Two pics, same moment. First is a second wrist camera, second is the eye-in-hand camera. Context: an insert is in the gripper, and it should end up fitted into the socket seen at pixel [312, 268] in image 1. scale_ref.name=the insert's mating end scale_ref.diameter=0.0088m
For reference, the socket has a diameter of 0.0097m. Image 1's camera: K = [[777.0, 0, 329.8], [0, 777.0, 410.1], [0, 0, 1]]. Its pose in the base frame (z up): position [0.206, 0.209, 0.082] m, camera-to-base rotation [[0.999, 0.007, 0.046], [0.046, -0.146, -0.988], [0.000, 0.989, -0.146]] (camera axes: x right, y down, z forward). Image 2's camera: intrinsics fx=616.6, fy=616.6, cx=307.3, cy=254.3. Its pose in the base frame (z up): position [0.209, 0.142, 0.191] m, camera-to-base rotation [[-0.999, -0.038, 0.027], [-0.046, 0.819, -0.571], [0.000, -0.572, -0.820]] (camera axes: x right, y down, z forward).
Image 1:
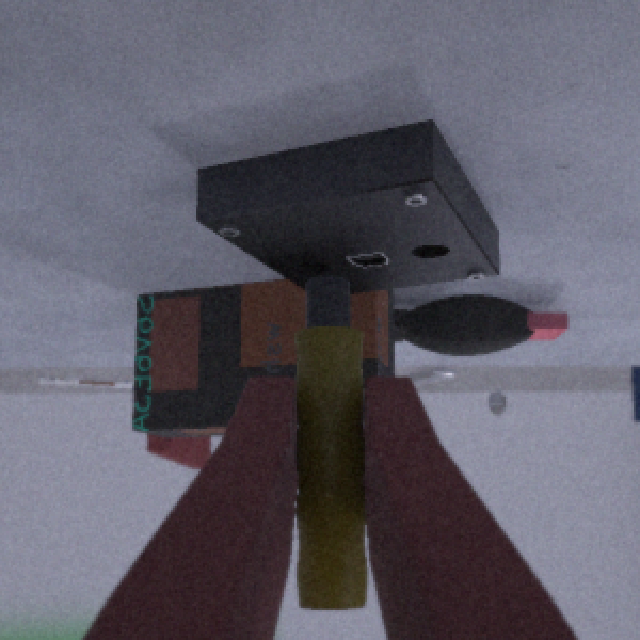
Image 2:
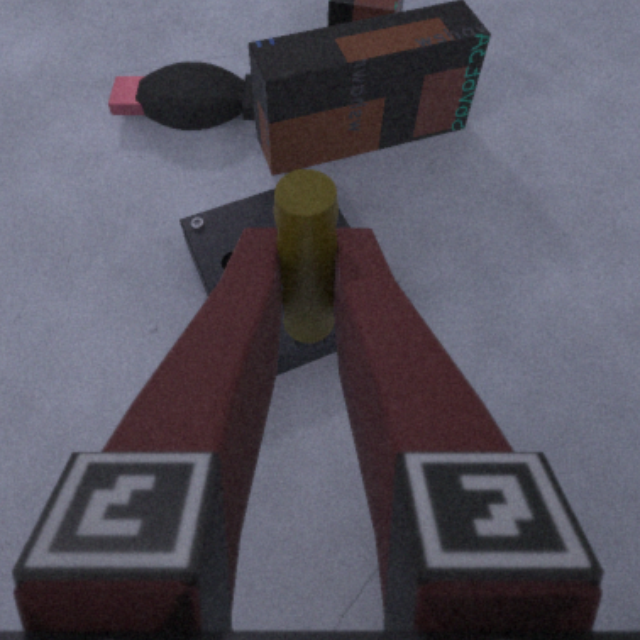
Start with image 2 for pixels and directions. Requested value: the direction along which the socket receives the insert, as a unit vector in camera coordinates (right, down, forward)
[0.00, 0.57, 0.82]

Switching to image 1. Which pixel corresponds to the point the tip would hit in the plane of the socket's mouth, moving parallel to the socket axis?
[328, 181]

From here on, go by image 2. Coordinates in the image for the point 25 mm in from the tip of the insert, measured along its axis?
[308, 291]

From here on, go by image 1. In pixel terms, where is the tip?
[327, 282]

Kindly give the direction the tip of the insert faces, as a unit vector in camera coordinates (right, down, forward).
[-0.01, -0.99, 0.13]

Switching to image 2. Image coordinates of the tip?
[309, 339]

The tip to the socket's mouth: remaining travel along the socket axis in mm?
21.1 mm

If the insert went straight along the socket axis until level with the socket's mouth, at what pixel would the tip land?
[309, 370]

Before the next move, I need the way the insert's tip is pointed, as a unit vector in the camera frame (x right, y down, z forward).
[0.01, 0.59, 0.81]

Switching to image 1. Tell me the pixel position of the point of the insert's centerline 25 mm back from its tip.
[329, 407]

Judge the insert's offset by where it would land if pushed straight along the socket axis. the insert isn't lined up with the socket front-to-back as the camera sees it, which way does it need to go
back, away from the camera

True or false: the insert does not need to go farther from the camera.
False

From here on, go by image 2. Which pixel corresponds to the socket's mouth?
[321, 232]

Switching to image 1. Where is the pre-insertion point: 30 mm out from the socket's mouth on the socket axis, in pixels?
[312, 377]

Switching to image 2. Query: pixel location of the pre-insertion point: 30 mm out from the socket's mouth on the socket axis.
[322, 175]

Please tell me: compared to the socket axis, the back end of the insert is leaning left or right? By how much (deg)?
1° left
